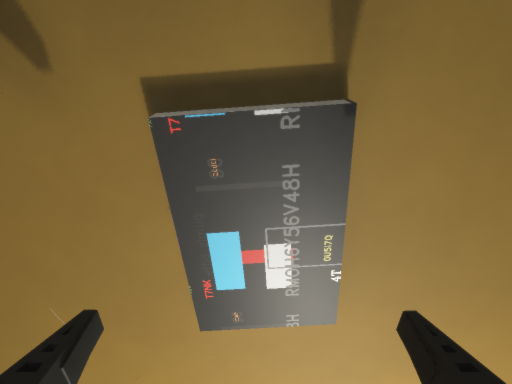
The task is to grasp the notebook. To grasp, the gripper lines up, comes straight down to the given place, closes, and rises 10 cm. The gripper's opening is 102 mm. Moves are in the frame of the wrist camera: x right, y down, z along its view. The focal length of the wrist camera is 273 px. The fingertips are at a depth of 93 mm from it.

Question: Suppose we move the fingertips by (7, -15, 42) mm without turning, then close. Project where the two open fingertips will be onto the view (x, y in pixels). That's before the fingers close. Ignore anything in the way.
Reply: (163, 248) and (369, 249)

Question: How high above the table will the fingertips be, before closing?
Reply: 17 mm

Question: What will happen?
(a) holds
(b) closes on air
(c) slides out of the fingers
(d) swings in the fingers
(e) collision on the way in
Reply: b
